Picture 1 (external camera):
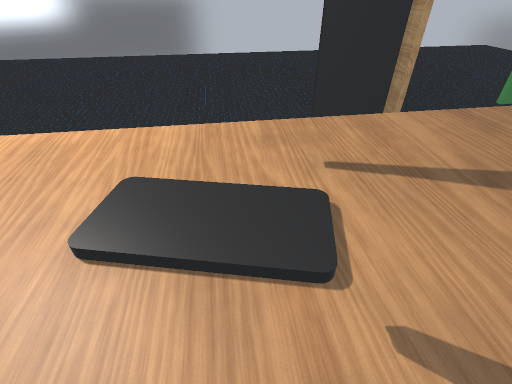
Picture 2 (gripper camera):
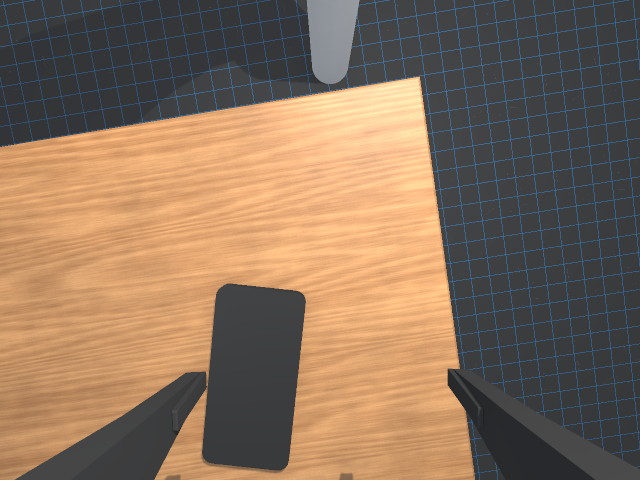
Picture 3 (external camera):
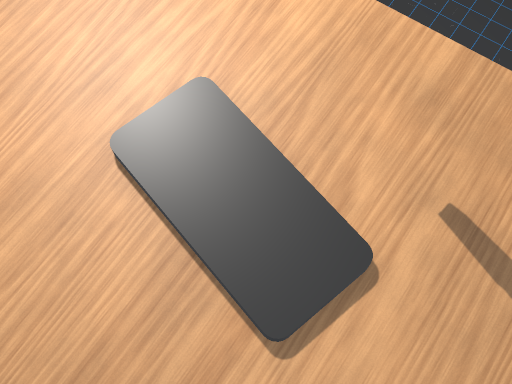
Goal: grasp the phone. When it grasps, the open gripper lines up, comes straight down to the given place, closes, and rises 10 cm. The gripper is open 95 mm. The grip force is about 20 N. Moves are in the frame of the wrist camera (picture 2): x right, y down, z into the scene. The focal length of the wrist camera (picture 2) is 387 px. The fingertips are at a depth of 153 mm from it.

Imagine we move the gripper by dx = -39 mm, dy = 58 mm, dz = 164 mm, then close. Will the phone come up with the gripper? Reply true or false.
false

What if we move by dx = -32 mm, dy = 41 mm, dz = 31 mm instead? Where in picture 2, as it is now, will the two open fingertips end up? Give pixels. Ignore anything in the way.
(159, 442) and (358, 440)

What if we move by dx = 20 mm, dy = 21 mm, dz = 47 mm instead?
(272, 386) and (456, 384)

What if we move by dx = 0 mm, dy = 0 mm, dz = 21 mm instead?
(220, 362) and (431, 359)

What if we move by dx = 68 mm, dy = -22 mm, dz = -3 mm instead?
(379, 325) and (625, 321)
